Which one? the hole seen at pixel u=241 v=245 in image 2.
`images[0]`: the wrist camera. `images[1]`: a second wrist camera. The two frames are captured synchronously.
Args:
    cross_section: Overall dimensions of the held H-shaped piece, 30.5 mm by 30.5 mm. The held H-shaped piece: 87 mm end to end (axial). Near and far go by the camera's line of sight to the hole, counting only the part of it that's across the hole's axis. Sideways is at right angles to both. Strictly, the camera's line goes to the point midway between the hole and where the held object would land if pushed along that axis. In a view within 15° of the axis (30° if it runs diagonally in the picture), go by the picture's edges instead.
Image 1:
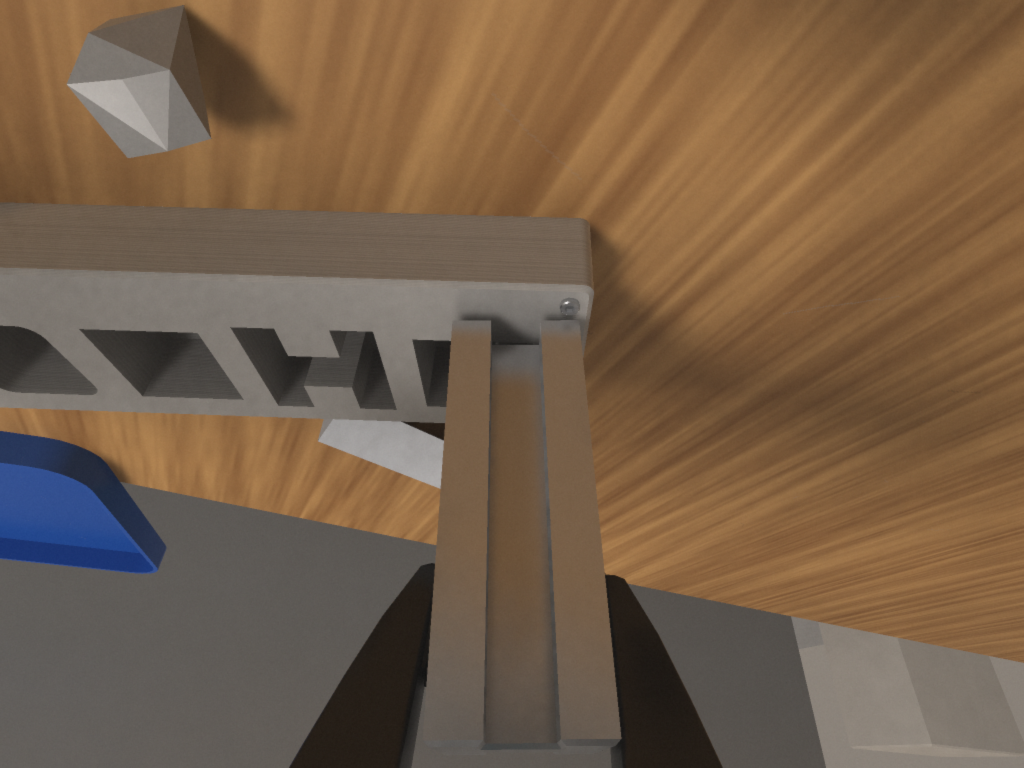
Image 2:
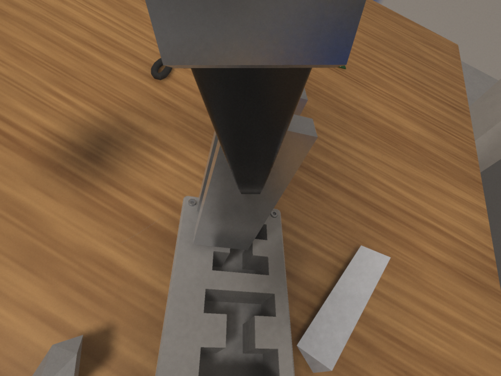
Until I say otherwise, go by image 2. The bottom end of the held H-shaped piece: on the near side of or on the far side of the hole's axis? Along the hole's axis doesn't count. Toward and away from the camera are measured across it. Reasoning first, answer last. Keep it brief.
Image 2: tip at [221, 224], hole at [241, 245]
Image 1: tip at [515, 356], hole at [476, 377]
Let g be the gap along the axis, d the offset away from image 2's camera, and s the offset to the right in image 2
s ≈ -16.0 mm
In image 2 it looks 4.0 mm out along the axis: 0.47 g + 0.88 d + 0.09 s = 4.0
In image 1 it looks -6.4 mm out along the axis: 0.81 g + 0.17 d + 0.56 s = -6.4
Solving: g = 2.1 mm, d = 5.1 mm
So: far side
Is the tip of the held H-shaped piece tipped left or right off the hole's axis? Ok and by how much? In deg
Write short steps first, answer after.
Tip at [221, 224]
30 mm back along its center line: [233, 193]
If it were straight, that would be at [233, 196]
The difference has a component of 1.2 px left
At about 1.98 px/mm, that's 1.2 / 1.98 = 0.6 mm
Its tail end leans asin(0.6 / 30) = 1° that way, so its tip points right
So: right, 1 degree
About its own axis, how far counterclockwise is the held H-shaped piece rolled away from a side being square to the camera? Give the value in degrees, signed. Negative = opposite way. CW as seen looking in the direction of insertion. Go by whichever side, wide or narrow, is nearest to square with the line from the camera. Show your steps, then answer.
Across its tip, its midline runs from [197, 220] to [245, 227]
Square to the camera, that would run from [198, 215] to [244, 233]
So it's rolled about 16° counterclockwise
So: 16
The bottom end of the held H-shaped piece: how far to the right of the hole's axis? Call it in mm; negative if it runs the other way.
-16.0
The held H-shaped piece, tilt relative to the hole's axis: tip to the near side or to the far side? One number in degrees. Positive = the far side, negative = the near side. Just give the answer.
-2
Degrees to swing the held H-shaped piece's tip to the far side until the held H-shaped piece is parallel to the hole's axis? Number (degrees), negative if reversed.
2
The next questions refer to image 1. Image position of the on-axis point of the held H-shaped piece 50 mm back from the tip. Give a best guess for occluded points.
[517, 542]
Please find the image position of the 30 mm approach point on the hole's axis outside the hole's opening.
[467, 473]
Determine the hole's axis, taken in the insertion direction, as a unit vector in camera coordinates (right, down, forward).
[0.04, -0.82, 0.58]
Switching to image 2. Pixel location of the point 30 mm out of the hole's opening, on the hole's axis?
[257, 220]
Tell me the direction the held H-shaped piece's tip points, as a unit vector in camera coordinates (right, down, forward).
[-0.28, 0.60, 0.75]
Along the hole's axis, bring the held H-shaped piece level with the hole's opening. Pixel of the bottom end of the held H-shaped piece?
[221, 225]
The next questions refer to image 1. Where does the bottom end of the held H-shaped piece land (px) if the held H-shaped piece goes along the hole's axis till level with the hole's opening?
[515, 351]
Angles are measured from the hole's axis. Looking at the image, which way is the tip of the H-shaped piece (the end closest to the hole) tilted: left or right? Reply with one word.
left
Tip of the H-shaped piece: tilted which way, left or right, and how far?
3° to the left
